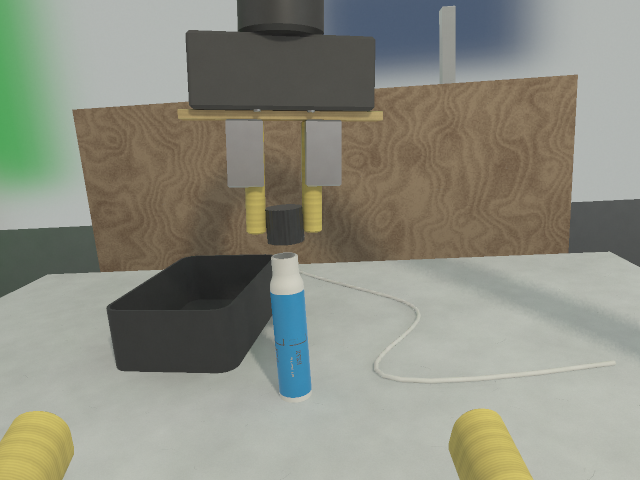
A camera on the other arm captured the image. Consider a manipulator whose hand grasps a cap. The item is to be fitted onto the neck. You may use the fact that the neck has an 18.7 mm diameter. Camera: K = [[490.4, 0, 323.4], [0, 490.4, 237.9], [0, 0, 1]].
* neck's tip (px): [284, 255]
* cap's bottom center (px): [286, 241]
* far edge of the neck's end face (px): [284, 252]
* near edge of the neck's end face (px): [284, 259]
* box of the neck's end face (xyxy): [271, 252, 297, 259]
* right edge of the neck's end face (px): [297, 254]
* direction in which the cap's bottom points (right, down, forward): [0.06, 0.97, 0.23]
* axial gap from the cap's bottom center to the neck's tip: 11.3 mm
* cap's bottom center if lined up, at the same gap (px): [283, 240]
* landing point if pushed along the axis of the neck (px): [287, 256]
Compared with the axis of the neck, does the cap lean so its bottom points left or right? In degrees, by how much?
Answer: 0°
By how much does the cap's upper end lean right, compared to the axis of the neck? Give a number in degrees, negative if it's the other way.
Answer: 0
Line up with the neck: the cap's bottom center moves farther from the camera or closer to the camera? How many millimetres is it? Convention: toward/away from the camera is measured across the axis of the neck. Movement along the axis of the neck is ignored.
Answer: Unclear from this view: somewhere between 4.0 mm closer and 8.0 mm farther. I'd look again from closer, or from another side.
